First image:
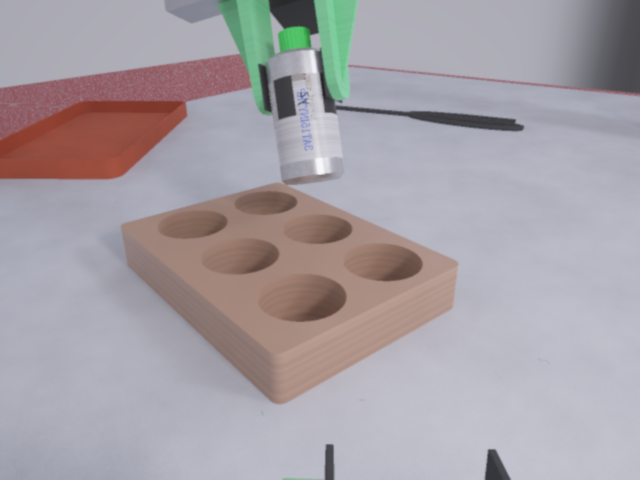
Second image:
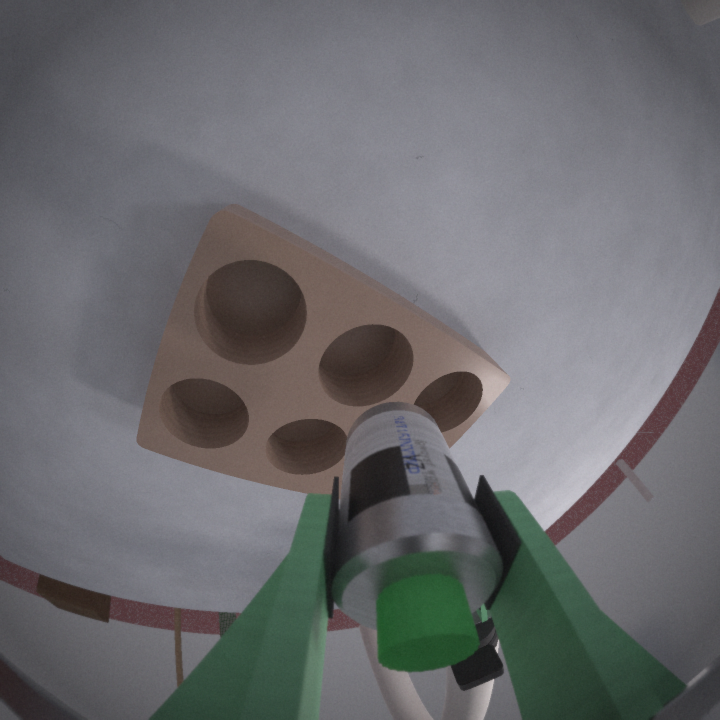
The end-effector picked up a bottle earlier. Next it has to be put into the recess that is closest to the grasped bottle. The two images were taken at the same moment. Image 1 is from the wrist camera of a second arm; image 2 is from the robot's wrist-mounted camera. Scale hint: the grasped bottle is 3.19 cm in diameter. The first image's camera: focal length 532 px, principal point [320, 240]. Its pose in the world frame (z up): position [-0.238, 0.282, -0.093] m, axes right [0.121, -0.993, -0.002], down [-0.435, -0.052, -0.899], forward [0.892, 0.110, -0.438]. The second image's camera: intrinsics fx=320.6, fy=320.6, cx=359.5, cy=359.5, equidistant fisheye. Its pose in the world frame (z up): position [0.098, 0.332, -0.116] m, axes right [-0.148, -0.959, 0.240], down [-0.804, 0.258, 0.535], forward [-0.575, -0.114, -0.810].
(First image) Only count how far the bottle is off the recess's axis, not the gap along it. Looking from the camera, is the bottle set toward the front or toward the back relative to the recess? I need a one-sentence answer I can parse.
It is set toward the front.

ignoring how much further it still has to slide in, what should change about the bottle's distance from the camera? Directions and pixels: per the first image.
make it farther

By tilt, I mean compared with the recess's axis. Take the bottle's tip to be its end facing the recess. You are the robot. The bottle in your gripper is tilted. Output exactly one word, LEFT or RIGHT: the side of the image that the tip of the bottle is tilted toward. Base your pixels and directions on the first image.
RIGHT

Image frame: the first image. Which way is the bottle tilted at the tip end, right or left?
Right

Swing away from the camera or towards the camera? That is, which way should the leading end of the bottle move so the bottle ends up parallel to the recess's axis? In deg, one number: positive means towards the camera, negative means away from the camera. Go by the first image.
-23

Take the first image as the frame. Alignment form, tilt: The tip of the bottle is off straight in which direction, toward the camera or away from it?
The tip is off straight by 23° toward the camera.

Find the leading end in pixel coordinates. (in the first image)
[313, 181]

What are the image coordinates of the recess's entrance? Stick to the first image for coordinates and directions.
[317, 228]

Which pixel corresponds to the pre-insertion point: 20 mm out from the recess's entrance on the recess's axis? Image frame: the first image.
[317, 194]

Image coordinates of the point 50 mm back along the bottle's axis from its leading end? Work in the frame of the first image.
[300, 81]

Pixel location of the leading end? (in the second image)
[393, 443]

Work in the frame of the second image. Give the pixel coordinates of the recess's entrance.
[367, 368]

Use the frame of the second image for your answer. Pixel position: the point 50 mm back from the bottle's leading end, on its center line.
[413, 553]

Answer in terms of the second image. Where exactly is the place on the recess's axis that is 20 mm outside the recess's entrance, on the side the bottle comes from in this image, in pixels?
[382, 401]

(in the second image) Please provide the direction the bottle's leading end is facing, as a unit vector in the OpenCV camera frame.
[0.01, -0.23, 0.97]

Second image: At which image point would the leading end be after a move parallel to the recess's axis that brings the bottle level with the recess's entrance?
[369, 388]

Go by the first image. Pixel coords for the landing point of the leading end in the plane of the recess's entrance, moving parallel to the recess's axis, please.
[314, 236]

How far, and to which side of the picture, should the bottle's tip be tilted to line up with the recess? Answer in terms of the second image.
6° to the left

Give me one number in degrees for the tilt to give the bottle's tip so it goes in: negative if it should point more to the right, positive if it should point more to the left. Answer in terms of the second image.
+6°
